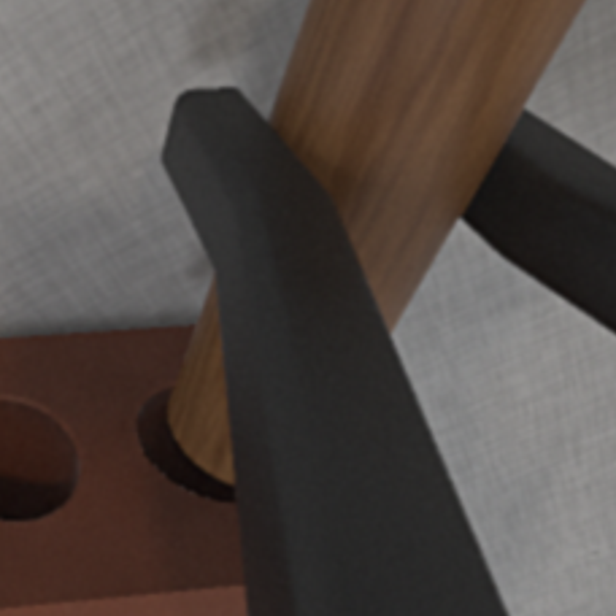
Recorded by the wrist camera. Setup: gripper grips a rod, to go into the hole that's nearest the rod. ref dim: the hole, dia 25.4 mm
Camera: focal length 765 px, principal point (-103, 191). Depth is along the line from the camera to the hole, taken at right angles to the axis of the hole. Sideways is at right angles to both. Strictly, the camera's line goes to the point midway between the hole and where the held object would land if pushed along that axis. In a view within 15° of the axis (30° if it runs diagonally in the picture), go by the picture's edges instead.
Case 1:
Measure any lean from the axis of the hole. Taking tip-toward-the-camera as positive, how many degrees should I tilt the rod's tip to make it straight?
3 degrees

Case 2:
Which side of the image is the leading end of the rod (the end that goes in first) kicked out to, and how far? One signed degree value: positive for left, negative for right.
2°

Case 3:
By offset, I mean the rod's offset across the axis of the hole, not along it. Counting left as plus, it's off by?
-3.9 mm

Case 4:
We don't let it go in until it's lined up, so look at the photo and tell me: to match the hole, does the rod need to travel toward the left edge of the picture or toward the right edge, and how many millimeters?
Toward the left edge, 3.9 mm

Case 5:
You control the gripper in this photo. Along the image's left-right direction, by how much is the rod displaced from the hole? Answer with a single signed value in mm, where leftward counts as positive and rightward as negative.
-3.9 mm

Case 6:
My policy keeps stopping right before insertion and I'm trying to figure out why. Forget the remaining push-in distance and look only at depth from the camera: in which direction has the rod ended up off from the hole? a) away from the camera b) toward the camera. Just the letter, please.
b

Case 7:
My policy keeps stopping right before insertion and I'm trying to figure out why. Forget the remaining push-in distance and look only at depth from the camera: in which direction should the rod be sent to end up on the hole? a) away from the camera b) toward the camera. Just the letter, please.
a
